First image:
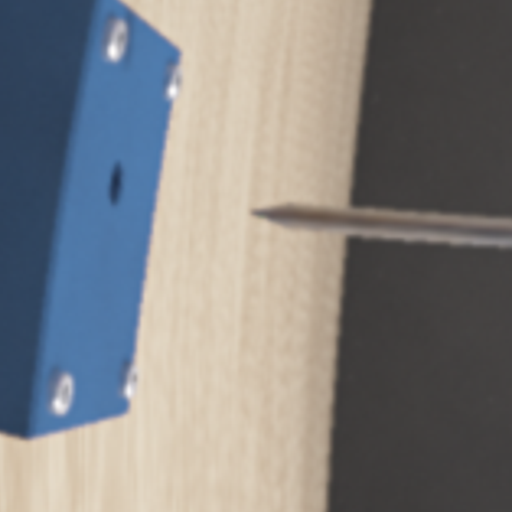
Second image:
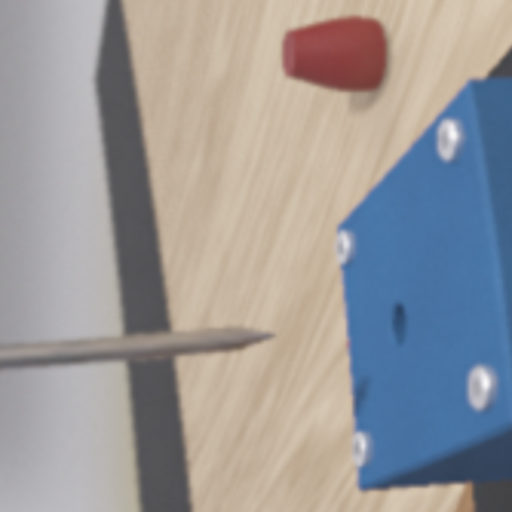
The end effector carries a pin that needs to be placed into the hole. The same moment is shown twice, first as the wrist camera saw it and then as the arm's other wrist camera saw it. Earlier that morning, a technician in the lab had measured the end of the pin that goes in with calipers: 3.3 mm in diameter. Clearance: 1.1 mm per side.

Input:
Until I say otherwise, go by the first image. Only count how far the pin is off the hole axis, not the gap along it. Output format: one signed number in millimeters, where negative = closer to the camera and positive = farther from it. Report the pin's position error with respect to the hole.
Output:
-1
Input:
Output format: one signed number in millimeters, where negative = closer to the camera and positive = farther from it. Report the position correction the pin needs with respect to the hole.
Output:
1
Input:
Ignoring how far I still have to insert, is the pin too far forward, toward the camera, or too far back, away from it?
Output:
It's too far forward.
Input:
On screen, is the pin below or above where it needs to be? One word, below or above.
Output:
below
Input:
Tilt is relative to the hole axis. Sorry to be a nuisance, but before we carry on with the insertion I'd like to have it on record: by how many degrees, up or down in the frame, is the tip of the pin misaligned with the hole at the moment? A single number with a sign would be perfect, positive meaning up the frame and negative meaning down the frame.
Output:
-4.1°
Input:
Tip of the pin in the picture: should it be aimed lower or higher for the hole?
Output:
higher
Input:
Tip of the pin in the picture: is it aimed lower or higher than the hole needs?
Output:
lower
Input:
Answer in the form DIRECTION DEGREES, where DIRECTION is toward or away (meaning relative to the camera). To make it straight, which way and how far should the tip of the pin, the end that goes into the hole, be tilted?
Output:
toward 3.0
